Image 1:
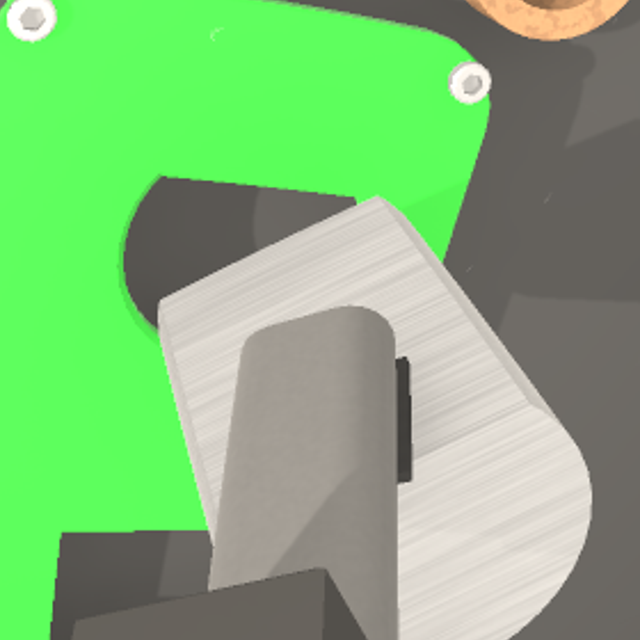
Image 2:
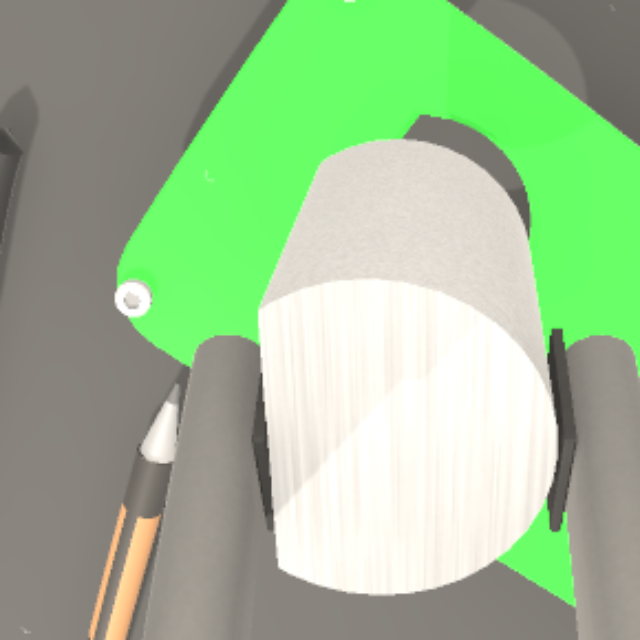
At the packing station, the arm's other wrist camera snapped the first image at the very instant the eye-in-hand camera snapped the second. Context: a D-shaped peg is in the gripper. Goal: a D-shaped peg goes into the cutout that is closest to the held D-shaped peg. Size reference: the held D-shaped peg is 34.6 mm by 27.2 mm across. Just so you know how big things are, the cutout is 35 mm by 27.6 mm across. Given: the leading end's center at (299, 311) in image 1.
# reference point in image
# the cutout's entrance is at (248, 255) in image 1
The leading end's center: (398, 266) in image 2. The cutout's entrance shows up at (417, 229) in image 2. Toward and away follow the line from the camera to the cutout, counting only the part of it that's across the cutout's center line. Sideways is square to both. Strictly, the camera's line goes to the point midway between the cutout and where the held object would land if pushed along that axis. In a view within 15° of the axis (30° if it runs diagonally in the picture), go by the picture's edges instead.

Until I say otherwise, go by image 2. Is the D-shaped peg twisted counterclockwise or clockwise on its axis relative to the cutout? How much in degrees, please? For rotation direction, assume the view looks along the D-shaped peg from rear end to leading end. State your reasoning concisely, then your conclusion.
Across its leading end, its midline runs from (296, 265) to (502, 267)
Matched to the cutout, that would run from (313, 208) to (480, 322)
So it's rolled about 36° counterclockwise
Answer: 36° counterclockwise

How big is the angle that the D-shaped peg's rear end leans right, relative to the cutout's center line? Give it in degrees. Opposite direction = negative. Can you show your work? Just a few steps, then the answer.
Leading end at (398, 266)
30 mm back along its center line: (383, 370)
If it were straight, that would be at (394, 356)
The difference has a component of 10.9 px left
At about 9.43 px/mm, that's 10.9 / 9.43 = 1.2 mm
Its rear end leans asin(1.2 / 30) = 2° that way, so its leading end points right
Answer: -2

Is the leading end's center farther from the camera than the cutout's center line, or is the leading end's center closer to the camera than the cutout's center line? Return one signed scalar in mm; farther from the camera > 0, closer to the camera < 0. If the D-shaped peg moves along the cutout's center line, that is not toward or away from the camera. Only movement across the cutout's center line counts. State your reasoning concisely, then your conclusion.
Image 2: leading end at (398, 266), cutout at (417, 229)
Image 1: leading end at (299, 311), cutout at (248, 255)
Let g be the gap along the axis, d the offset away from image 2's camera, and s the offset to the right in image 2
s ≈ -2.6 mm
In image 2 it looks 4.8 mm out along the axis: 0.29 g + 0.96 d + 0.03 s = 4.8
In image 1 it looks 9.0 mm out along the axis: 0.49 g - 0.07 d + 0.87 s = 9.0
Solving: g = 22.7 mm, d = -1.8 mm
Answer: -1.8

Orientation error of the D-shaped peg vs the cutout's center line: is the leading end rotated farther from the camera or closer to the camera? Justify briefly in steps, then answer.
If it were straight, the D-shaped peg would be seen about 19° from end-on
It's seen about 22° from end-on
Its rear end leans 22 - 19 = 3° farther from the camera, so its leading end points closer to the camera
Answer: Closer

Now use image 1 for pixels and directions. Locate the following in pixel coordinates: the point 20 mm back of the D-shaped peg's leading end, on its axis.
(340, 397)

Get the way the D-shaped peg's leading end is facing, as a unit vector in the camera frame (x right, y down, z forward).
[-0.29, -0.63, 0.72]

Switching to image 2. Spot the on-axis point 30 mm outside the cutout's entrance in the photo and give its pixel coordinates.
(418, 297)

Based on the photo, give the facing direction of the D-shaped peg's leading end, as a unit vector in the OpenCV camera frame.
[0.04, -0.52, 0.86]

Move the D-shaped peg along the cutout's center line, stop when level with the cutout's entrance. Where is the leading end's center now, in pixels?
(401, 218)

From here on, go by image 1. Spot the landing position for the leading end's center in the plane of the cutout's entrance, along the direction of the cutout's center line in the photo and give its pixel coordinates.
(252, 235)

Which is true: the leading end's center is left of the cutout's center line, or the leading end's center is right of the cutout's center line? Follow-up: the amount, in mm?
1.9 mm right

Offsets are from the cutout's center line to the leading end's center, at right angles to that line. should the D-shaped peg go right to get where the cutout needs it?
no
